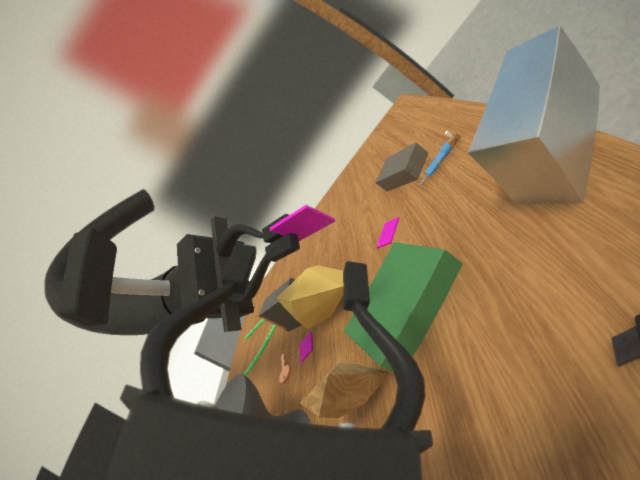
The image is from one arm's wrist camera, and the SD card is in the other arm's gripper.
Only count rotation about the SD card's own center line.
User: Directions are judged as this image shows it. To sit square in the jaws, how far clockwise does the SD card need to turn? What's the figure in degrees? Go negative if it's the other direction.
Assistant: -10
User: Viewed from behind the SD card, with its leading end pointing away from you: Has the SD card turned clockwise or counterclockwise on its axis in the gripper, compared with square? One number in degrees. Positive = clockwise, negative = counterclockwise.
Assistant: -10
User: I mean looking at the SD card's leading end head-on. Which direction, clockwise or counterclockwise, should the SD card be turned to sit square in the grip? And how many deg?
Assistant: Counterclockwise, 10°
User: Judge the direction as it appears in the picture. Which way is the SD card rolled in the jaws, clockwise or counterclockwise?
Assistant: Clockwise
